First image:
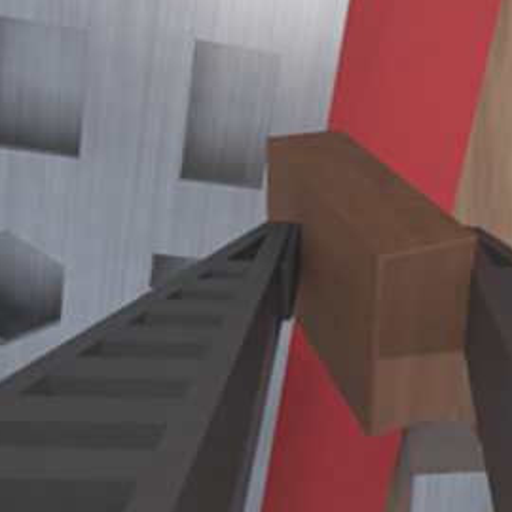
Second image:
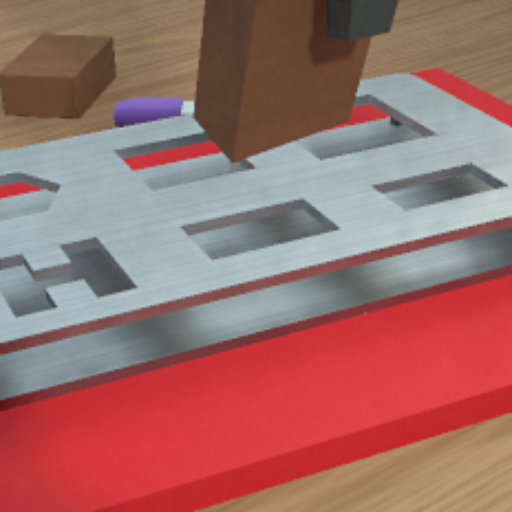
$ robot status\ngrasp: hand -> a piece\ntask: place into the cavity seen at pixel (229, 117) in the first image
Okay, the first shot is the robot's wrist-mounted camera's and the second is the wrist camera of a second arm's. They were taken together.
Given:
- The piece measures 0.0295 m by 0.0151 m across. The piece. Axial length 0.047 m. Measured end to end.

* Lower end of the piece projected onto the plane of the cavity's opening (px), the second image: [270, 264]
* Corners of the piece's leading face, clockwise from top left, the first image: [268, 138], [338, 130], [334, 259], [268, 272]
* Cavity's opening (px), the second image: [259, 227]

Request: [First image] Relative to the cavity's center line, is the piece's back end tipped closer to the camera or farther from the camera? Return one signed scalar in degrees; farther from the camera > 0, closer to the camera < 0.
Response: 1
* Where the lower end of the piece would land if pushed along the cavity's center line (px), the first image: [301, 152]
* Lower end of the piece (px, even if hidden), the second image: [271, 121]

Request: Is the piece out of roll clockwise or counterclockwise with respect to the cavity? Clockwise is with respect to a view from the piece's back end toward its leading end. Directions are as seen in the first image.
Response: Counterclockwise
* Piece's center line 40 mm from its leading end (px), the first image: [398, 311]
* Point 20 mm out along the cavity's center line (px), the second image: [259, 146]

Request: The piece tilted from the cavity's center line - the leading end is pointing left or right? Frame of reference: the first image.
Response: Left

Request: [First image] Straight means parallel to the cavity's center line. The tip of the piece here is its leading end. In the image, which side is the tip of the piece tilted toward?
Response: Left
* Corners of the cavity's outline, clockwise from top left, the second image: [179, 226], [303, 198], [341, 229], [212, 260]

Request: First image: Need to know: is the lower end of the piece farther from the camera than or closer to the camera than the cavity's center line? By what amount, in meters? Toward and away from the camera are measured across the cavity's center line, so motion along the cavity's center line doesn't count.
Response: Farther, 0.0063 m

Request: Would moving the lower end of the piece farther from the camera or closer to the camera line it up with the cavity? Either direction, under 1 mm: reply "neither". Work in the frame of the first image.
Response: Closer
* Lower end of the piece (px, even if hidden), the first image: [303, 202]
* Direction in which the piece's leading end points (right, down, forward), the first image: [-0.45, -0.32, 0.84]
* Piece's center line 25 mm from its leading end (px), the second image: [292, 9]
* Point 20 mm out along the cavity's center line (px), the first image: [221, 142]

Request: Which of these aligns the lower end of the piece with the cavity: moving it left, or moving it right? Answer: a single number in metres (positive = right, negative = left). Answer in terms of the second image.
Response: -0.0025
